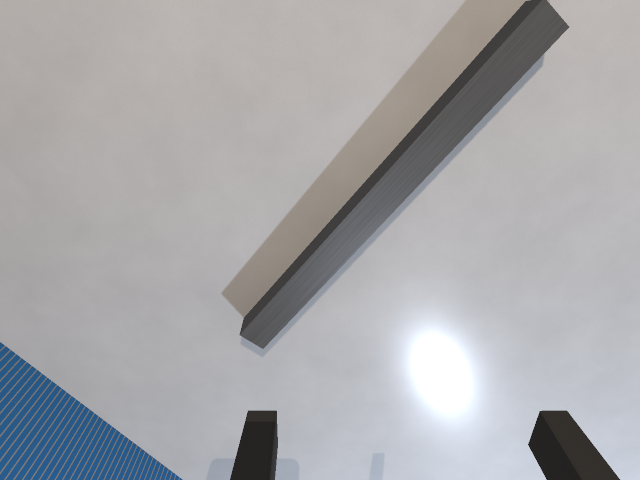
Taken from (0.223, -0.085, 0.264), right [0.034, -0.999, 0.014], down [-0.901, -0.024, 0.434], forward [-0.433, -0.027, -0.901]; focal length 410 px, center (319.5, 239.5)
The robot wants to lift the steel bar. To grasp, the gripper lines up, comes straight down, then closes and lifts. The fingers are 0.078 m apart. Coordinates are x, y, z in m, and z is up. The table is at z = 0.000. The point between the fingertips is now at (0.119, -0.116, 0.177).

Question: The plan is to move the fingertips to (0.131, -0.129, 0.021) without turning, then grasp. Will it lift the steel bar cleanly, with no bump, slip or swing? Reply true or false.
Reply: false

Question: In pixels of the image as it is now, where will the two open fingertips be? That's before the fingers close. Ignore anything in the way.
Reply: (317, 205) and (440, 207)

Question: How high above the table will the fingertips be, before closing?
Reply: 0.021 m

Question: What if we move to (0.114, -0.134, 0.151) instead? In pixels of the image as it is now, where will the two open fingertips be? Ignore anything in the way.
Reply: (333, 378) and (544, 379)
